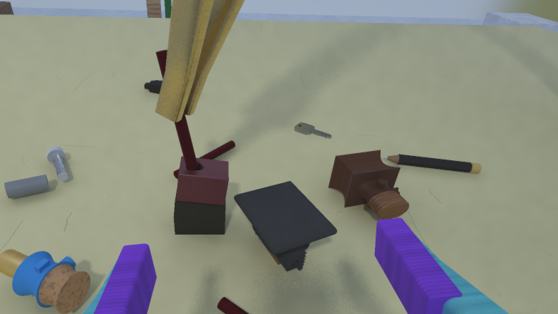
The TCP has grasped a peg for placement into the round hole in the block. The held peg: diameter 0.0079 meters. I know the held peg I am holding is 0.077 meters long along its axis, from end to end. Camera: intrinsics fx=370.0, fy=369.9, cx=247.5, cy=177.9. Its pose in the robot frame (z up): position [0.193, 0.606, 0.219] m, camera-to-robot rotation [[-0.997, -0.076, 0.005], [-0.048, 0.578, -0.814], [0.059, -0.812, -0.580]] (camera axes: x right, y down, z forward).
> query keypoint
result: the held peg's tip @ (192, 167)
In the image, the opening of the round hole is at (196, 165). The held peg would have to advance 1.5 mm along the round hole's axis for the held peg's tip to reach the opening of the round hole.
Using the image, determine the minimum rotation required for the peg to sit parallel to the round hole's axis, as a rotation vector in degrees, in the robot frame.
[-8, -20, -1]
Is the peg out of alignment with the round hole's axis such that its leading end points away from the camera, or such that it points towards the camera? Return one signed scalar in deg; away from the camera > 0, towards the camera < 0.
-11
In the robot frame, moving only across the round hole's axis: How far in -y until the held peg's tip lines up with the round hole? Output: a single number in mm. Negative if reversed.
5
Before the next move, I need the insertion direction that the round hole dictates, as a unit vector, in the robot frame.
[0.11, 0.01, -0.99]
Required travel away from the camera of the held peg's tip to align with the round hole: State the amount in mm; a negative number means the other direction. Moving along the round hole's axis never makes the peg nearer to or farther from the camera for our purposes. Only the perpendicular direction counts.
5
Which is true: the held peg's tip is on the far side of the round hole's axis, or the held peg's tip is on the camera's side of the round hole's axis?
Camera's side
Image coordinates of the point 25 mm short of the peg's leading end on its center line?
(183, 132)
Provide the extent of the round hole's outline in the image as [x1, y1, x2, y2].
[189, 162, 203, 169]
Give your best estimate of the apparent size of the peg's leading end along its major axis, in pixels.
12
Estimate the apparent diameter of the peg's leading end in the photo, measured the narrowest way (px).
4
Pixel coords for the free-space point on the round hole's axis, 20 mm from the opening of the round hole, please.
(198, 141)
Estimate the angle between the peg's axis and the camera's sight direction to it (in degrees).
68
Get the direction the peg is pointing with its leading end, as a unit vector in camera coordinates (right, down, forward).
[0.17, 0.89, 0.43]
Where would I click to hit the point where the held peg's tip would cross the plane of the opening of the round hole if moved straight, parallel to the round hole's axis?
(192, 169)
